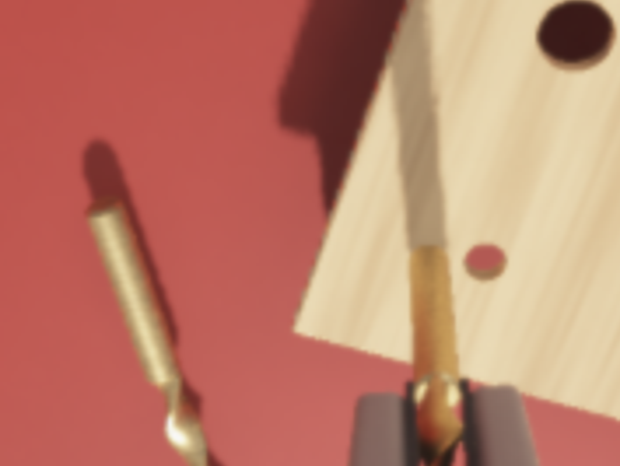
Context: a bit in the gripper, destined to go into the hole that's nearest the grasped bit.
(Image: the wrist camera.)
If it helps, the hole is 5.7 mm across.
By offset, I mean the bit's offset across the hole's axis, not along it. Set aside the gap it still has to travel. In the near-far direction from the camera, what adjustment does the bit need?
Move it farther from the camera.
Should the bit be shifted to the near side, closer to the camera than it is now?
No
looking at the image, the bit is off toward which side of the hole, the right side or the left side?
the left side
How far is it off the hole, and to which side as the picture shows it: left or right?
7.1 mm to the left
